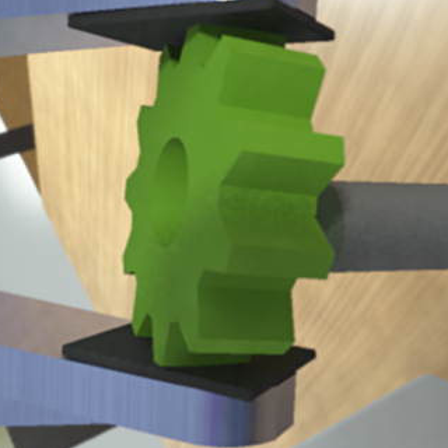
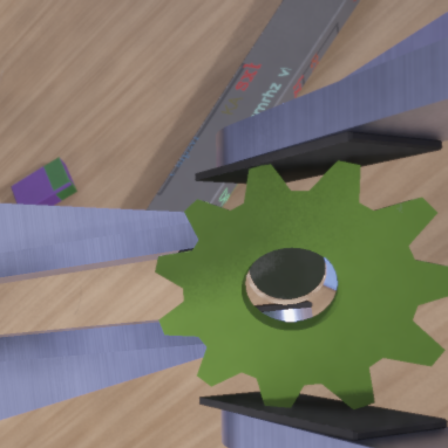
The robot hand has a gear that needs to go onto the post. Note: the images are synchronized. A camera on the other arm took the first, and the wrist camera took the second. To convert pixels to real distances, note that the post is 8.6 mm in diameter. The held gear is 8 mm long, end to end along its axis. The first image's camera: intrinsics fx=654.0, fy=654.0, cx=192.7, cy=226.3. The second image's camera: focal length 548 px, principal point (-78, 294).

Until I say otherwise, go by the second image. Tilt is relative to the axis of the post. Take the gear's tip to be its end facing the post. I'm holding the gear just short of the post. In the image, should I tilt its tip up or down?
Down

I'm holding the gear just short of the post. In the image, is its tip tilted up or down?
Up

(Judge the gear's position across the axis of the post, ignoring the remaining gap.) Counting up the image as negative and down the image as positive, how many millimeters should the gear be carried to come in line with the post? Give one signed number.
-2.2 mm

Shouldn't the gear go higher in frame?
Yes

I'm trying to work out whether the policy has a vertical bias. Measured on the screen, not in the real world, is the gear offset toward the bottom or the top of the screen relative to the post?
Bottom
